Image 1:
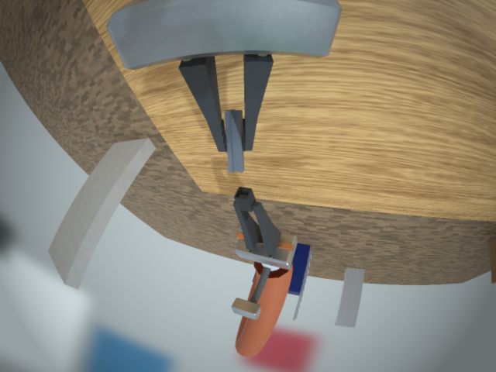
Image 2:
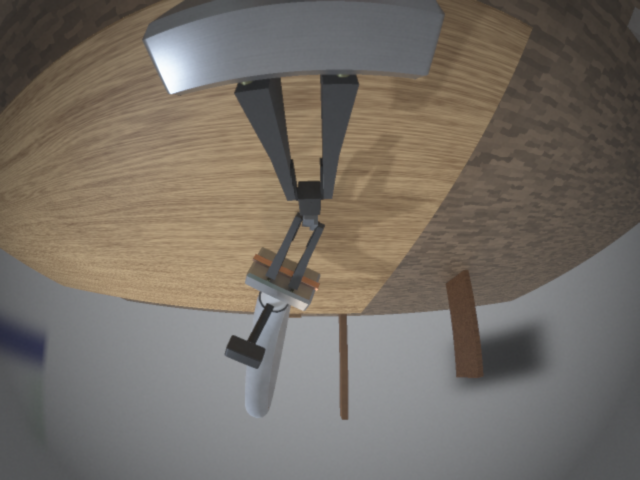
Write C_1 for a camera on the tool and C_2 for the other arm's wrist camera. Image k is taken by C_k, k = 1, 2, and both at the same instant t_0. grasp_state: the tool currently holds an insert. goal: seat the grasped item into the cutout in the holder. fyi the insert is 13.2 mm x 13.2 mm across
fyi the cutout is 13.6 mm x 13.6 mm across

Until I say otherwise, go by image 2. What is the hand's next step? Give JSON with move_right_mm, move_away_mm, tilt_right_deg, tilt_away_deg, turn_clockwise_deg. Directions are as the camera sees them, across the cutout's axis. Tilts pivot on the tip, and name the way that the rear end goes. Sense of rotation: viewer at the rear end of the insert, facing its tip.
{"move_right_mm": -0.2, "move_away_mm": -5.5, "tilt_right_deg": 4, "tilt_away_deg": -21, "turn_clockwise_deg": 3}
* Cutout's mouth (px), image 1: (242, 192)
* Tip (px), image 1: (237, 171)
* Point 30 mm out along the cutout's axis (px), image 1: (234, 173)
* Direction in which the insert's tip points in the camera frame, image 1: [0.02, 0.86, 0.51]
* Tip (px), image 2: (311, 217)
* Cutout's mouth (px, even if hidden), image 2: (310, 206)
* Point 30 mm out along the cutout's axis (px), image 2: (311, 223)
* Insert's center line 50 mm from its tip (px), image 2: (308, 223)
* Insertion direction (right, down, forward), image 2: [0.01, -0.40, -0.92]
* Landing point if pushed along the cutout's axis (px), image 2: (310, 201)
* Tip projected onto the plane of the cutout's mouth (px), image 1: (244, 189)
